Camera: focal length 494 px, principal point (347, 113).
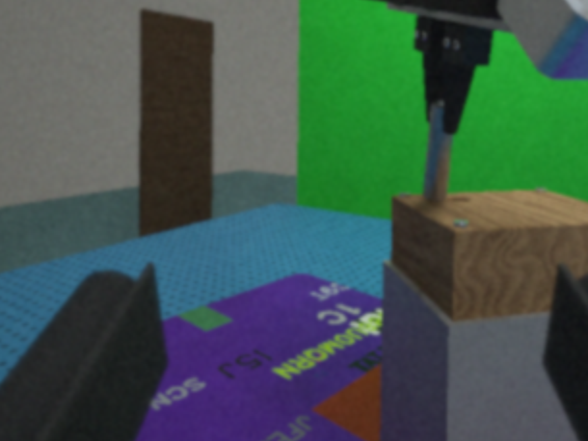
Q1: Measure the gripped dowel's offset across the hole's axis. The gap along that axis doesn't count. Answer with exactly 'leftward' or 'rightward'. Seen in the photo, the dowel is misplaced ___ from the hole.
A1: leftward

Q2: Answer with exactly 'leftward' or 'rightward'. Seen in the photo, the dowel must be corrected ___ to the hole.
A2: rightward

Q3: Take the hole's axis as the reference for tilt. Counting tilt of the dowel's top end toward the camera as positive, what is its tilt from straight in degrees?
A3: 14°

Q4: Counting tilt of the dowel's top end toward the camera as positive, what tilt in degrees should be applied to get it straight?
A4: -14°

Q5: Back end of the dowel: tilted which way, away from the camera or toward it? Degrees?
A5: Toward the camera, 14°

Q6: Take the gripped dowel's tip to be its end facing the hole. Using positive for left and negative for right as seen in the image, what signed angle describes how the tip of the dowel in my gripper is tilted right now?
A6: 5°

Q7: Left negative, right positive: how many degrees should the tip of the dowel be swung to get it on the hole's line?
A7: 5°

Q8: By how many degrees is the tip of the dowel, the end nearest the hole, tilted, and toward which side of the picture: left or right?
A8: 5° to the left
